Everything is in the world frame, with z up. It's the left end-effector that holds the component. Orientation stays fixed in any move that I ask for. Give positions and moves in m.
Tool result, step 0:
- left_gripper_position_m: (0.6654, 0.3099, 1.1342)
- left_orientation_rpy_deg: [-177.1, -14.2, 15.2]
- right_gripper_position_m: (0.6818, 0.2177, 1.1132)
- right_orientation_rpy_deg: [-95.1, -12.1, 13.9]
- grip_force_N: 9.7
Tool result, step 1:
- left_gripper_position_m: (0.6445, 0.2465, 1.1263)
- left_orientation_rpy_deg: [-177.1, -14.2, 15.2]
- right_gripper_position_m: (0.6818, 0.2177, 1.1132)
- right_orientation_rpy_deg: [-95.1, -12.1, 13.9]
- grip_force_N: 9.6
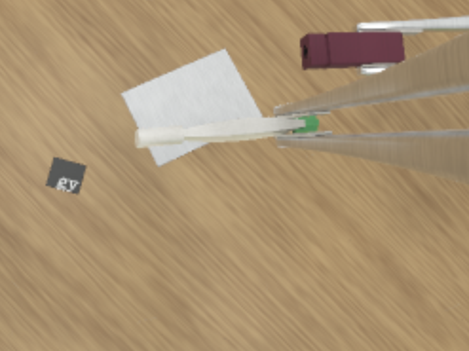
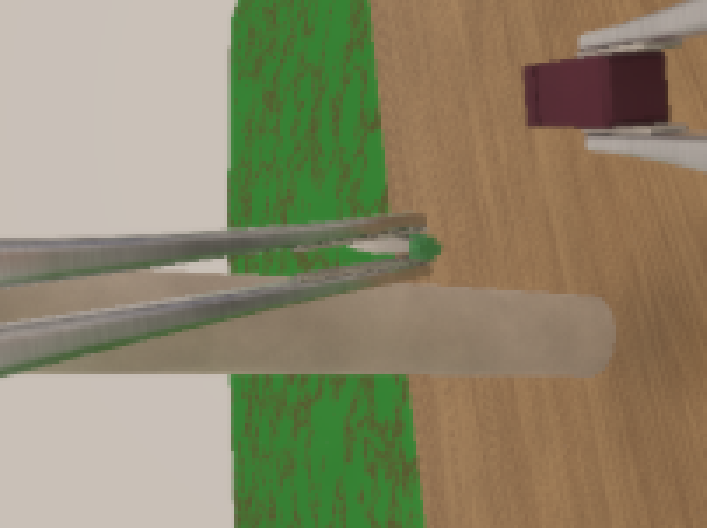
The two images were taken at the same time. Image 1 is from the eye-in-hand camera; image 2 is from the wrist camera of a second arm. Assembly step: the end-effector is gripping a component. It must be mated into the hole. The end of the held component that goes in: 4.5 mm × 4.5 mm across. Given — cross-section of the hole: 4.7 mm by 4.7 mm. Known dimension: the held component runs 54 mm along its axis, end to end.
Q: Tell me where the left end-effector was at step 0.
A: (0.6654, 0.3099, 1.1342)
